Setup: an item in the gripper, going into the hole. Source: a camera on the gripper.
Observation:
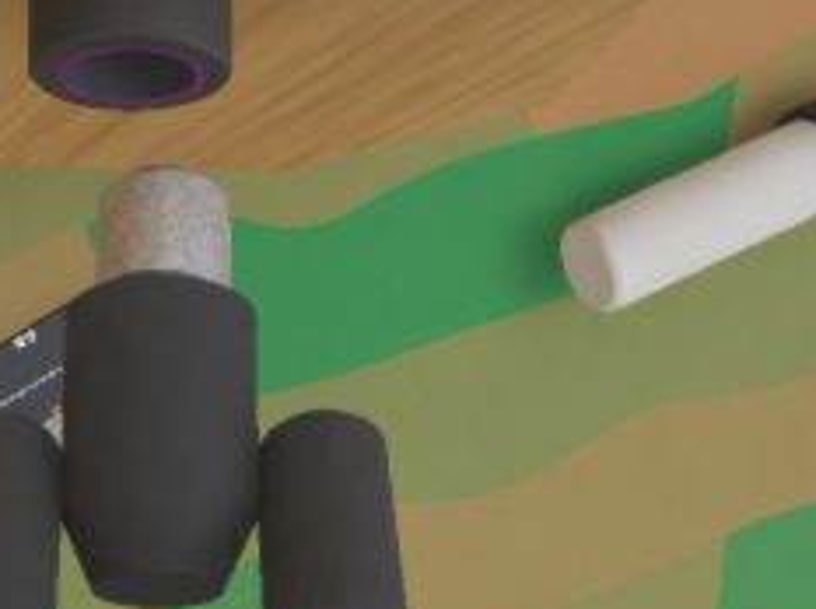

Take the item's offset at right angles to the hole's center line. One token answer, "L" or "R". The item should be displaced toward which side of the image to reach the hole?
L

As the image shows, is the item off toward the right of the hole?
Yes

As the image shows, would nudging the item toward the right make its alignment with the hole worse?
Yes

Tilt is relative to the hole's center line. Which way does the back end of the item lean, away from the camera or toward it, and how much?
Toward the camera, 14 degrees.

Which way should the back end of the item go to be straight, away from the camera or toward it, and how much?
Away from the camera, 14 degrees.
